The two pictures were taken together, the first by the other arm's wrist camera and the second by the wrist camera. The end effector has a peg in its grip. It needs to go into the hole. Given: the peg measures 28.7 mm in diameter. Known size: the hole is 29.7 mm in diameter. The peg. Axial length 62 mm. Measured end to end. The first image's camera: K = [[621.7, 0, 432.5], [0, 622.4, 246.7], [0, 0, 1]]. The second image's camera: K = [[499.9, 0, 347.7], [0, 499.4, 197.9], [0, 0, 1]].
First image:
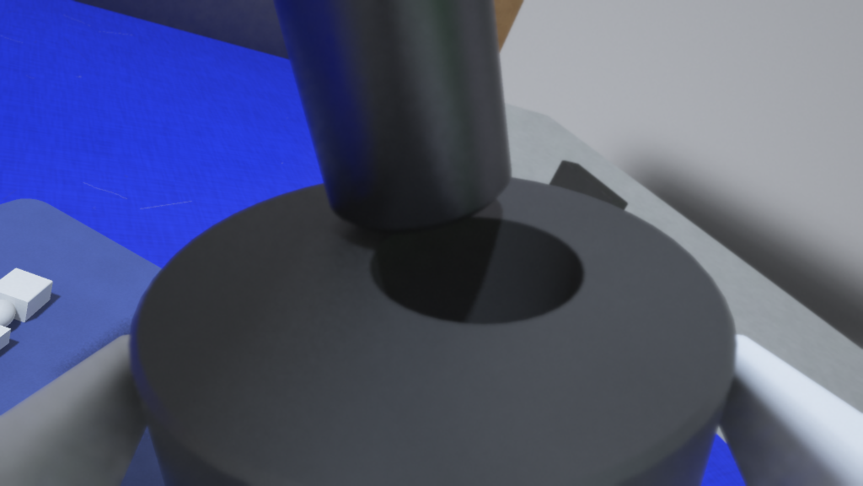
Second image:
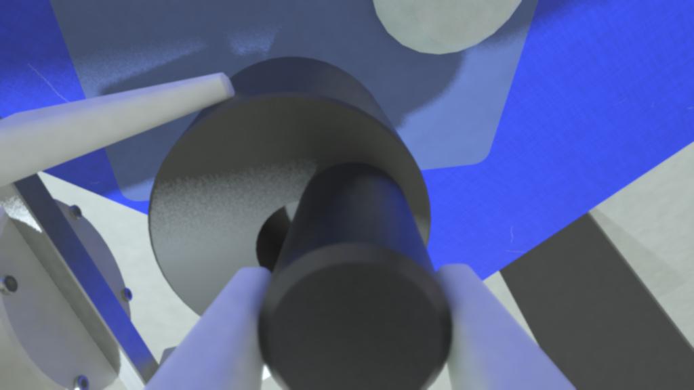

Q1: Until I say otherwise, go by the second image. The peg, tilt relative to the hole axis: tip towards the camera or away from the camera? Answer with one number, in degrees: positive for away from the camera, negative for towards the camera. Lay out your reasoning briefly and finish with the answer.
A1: If it were straight, the peg would be seen about 26° from end-on
It's seen about 17° from end-on
Its back end leans 26 - 17 = 9° towards the camera, so its tip points away from the camera
So: 9
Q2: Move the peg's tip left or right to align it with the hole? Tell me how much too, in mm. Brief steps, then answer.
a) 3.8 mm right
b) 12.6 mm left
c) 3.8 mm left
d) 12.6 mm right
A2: Tip at [353, 214], hole at [310, 249]
Gap along the axis ≈ 4.1 mm
Pushed straight in, it lands at [351, 208]
Its miss has a component of 46.4 px right
Scale that way ≈ 3.67 px/mm
Offset = 46.4 / 3.67 = 12.6 mm
So: b
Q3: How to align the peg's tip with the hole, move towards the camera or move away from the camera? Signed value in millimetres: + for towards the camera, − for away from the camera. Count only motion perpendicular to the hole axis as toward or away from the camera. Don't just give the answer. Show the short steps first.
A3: The second image: tip at [353, 214], hole at [310, 249]
The first image: tip at [421, 193], hole at [476, 262]
Let g be the gap along the axis, d the offset away from the second image's camera, and s the offset to the right in the second image
s ≈ 12.6 mm
In the second image it looks -8.5 mm out along the axis: 0.48 g + 0.87 d - 0.08 s = -8.5
In the first image it looks 10.5 mm out along the axis: 0.87 g - 0.07 d + 0.49 s = 10.5
Solving: g = 4.1 mm, d = -10.9 mm
So: -10.9
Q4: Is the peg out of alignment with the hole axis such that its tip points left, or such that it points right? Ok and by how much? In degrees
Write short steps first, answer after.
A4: Tip at [353, 214]
50 mm back along its center line: [354, 303]
If it were straight, that would be at [381, 338]
The difference has a component of 23.5 px left
At about 5.97 px/mm, that's 23.5 / 5.97 = 3.9 mm
Its back end leans asin(3.9 / 50) = 4° that way, so its tip points right
So: Right, 4°
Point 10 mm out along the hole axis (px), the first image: [478, 196]
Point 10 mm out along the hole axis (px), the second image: [310, 268]
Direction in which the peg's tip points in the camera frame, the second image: [0.01, -0.26, 0.96]
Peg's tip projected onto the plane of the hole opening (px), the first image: [421, 217]
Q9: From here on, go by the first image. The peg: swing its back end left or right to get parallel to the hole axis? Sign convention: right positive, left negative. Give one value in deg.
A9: 9
